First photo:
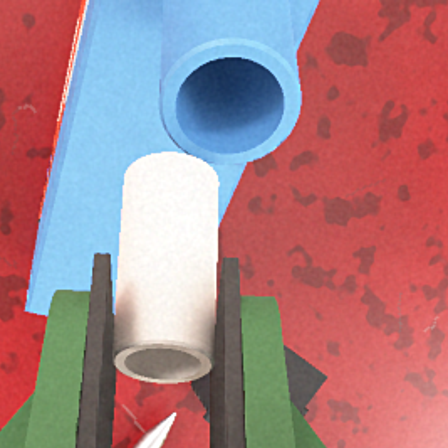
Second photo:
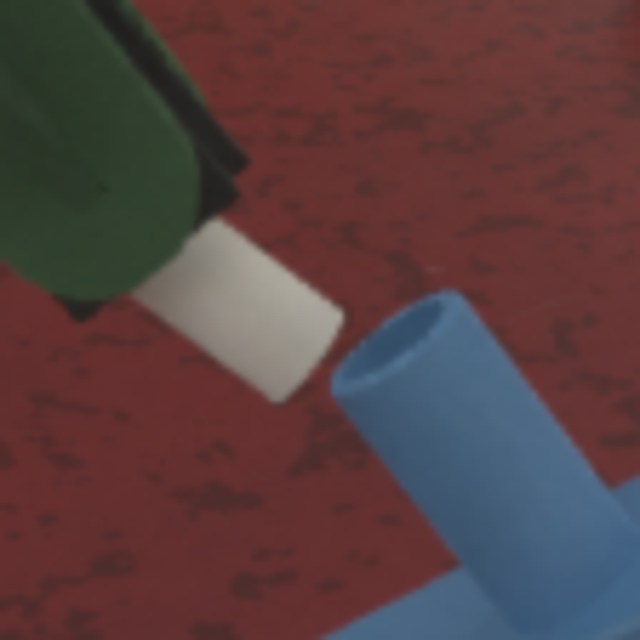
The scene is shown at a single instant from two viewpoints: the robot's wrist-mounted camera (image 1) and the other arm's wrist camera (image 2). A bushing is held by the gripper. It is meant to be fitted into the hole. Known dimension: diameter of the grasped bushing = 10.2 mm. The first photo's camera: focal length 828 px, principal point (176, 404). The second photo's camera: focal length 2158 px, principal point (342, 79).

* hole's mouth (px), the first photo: (229, 108)
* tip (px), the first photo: (171, 182)
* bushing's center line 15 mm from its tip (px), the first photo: (165, 307)
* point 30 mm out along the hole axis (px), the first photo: (239, 330)
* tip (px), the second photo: (309, 357)
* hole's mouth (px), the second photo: (393, 340)
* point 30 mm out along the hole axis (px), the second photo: (188, 71)
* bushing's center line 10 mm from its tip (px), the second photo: (222, 292)
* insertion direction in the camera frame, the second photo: [0.59, 0.79, 0.15]
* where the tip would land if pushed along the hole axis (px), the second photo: (319, 371)
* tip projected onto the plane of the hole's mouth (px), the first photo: (171, 173)

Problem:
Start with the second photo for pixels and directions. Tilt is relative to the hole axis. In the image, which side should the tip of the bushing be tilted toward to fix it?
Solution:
Left

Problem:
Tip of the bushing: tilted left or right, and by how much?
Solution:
Right by 15°

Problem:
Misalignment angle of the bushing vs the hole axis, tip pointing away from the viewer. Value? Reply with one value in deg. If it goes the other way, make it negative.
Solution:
-4

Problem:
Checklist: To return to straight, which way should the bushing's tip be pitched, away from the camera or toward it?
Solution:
The tip should be pitched 4° away from the camera.

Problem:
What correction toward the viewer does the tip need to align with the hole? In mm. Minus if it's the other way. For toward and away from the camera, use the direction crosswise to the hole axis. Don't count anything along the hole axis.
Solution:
+7

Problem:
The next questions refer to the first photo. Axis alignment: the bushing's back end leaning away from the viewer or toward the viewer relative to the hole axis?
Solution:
away

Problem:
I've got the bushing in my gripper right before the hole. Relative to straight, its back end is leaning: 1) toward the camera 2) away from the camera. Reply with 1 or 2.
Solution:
2
